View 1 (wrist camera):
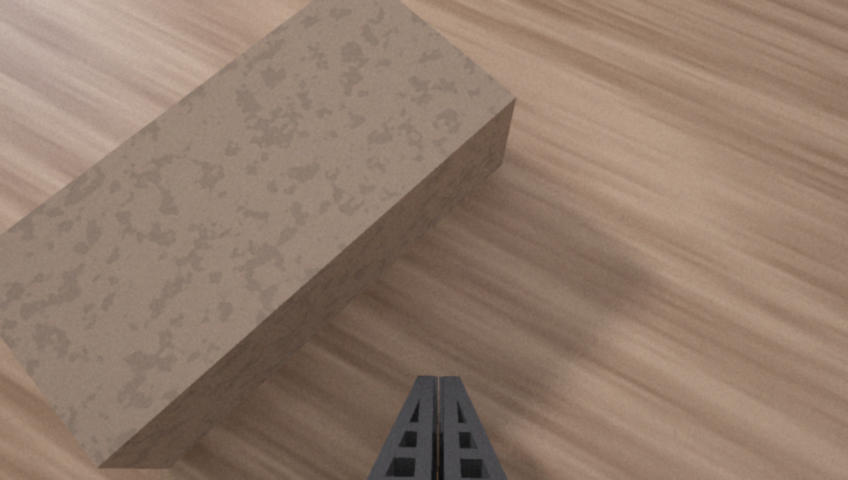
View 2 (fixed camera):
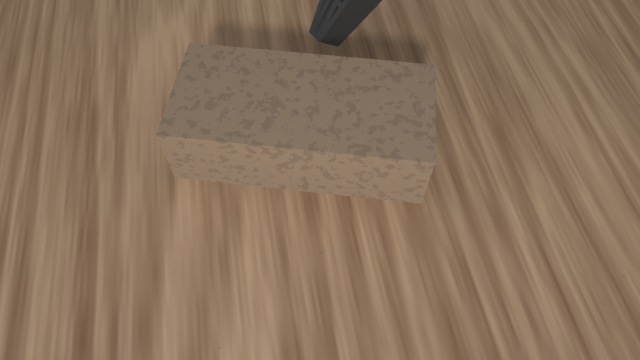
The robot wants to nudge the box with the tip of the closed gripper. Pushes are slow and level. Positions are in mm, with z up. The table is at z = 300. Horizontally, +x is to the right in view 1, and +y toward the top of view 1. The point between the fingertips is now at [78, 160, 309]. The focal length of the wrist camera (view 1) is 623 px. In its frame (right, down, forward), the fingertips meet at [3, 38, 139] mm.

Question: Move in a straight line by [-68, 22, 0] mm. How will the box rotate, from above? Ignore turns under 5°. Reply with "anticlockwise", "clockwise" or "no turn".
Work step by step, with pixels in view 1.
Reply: The push goes from [438, 407] to [153, 312].
In view 1, it goes mostly left.
The center of mass is at [266, 209]. Projected to the push's height, it's at [273, 220].
The push's line passes below the center of mass.
Pushing left, below the center of mass, turns it clockwise.
Answer: clockwise

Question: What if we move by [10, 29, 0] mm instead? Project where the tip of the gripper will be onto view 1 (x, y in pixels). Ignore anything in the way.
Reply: [478, 283]
